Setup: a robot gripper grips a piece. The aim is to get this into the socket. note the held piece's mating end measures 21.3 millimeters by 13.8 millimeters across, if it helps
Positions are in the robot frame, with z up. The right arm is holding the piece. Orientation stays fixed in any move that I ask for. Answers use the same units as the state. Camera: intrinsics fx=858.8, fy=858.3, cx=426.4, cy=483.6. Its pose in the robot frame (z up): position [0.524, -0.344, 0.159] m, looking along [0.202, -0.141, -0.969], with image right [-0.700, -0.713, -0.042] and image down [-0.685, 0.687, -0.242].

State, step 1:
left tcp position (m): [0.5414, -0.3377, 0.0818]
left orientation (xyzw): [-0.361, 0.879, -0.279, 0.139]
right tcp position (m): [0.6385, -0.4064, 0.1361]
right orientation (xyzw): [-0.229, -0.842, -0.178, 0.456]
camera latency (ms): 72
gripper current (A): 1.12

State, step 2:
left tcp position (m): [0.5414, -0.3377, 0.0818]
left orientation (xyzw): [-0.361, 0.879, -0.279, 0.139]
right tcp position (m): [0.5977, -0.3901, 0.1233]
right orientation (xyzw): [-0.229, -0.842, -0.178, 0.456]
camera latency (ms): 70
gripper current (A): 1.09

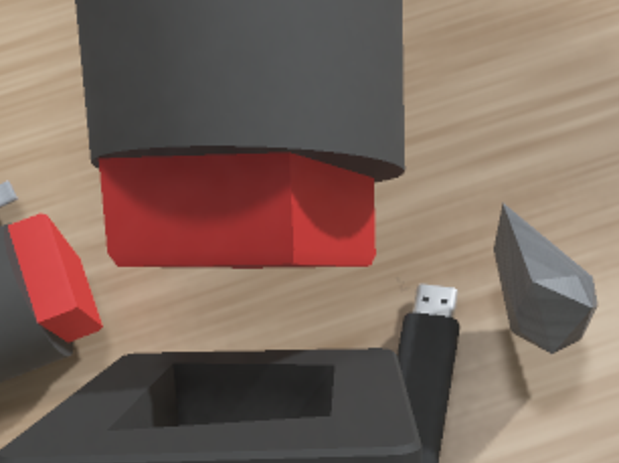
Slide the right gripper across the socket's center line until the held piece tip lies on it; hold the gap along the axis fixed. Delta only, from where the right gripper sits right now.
[-0.0032, 0.0037, 0.0074]
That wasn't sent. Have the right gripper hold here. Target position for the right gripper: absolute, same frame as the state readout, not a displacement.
[0.5977, -0.3901, 0.1233]
